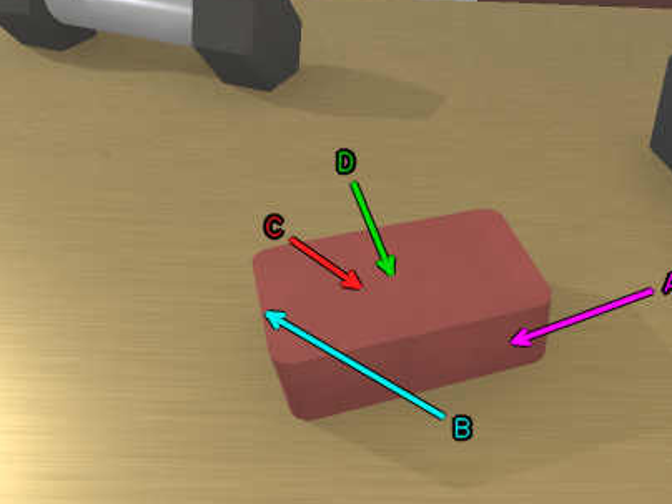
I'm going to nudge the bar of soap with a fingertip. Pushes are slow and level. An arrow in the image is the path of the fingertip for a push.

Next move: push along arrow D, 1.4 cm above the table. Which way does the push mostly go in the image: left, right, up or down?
down

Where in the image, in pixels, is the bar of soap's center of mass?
(403, 305)

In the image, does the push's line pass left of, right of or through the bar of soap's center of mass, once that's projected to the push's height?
Through it

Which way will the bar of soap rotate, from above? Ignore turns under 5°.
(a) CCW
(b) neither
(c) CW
b
